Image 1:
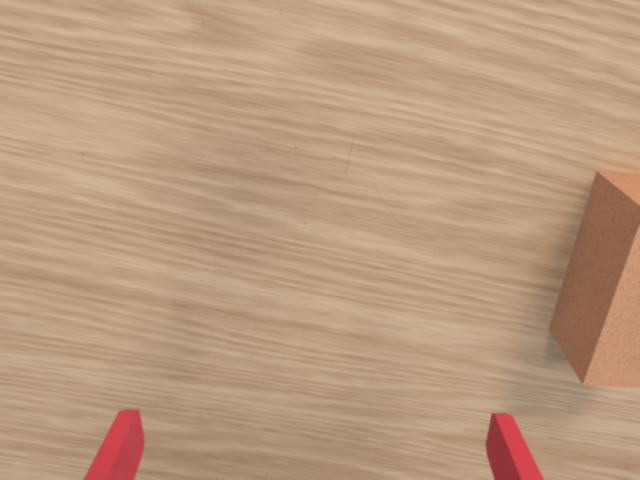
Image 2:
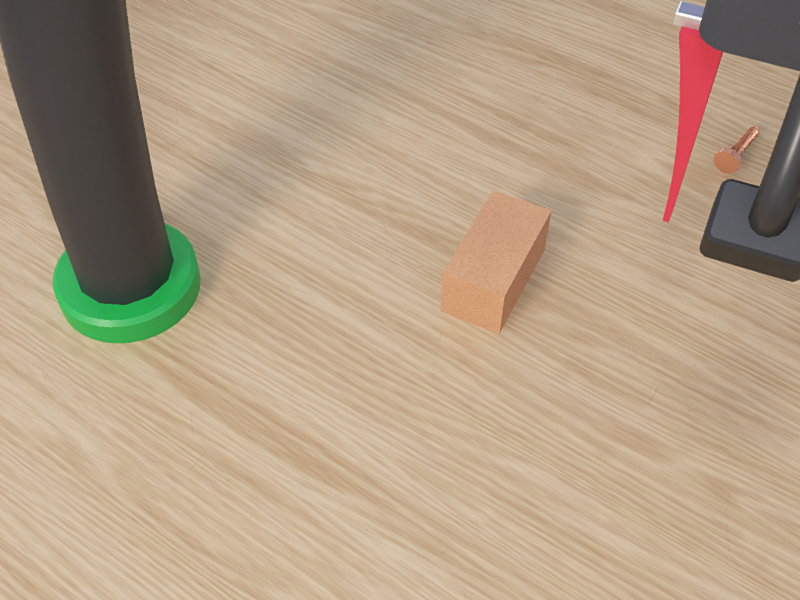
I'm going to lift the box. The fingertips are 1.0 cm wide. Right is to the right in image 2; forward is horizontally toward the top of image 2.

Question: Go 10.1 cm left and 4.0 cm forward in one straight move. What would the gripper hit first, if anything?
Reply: Nothing
